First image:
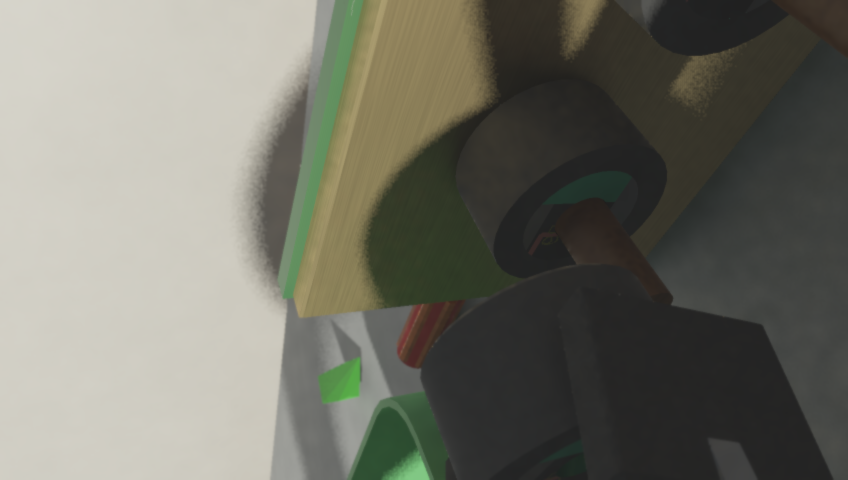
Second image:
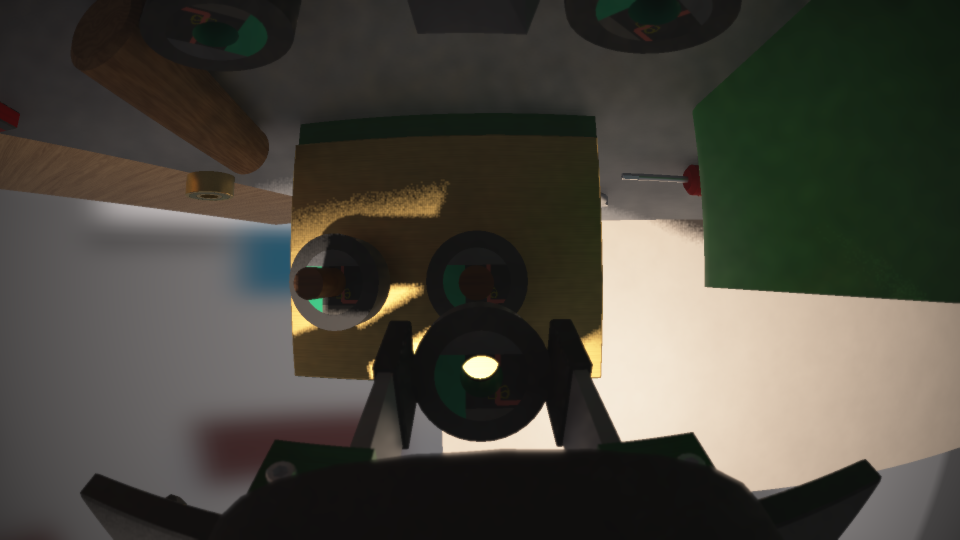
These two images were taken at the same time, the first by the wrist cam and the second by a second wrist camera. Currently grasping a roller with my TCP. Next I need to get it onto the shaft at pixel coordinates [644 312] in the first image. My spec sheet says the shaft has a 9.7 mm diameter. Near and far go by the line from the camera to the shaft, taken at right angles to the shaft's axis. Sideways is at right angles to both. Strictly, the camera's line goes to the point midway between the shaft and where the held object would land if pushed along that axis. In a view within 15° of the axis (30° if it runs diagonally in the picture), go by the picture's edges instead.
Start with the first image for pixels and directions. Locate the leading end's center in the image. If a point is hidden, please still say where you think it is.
(529, 335)

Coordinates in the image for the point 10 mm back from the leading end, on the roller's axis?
(562, 398)

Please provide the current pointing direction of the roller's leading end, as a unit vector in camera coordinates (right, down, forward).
[-0.33, -0.75, 0.58]

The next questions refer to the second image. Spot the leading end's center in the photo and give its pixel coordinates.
(480, 360)

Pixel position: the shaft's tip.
(476, 282)

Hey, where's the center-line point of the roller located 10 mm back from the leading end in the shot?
(480, 369)

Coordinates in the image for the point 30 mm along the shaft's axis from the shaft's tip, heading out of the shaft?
(474, 286)

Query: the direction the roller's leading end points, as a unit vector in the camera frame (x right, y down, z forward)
[-0.02, 0.01, 1.00]

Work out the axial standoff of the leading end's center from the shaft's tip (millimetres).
0.5

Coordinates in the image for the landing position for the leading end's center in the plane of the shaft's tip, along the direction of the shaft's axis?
(480, 360)

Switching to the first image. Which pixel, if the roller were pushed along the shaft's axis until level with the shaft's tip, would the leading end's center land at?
(528, 332)

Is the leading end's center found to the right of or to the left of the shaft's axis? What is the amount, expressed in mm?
16.1 mm left

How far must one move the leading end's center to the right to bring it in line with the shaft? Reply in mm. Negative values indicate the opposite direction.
+16.1

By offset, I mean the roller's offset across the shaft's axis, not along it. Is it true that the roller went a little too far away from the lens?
No

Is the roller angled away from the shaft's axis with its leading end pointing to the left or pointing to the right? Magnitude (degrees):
1 deg right

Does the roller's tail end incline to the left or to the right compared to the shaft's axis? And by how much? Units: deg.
1 deg left

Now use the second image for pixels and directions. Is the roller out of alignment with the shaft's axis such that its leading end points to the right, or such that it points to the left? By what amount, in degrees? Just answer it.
1 deg left
